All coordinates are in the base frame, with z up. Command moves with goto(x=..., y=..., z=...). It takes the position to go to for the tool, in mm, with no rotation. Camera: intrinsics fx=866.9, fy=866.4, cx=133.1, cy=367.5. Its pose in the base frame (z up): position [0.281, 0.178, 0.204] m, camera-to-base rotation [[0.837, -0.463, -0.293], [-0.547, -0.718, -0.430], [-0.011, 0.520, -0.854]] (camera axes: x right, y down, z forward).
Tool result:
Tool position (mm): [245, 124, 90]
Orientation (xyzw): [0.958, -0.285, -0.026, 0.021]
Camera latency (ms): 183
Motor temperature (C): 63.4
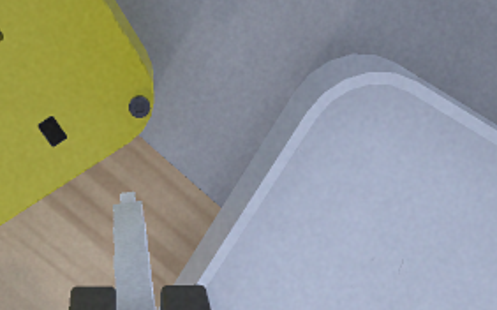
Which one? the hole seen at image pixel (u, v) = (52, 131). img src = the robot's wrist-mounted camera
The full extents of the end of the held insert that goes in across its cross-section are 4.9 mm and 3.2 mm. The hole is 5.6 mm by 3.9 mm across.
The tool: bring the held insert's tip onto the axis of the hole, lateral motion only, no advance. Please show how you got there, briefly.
Now at [245, 124, 90]
Move by [-7, 20, 0]
x: 245 - 7 = 238
y: 124 + 20 = 144
z: 90 + 0 = 90
Answer: goto(x=238, y=144, z=90)
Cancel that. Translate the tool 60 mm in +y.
goto(x=245, y=184, z=90)
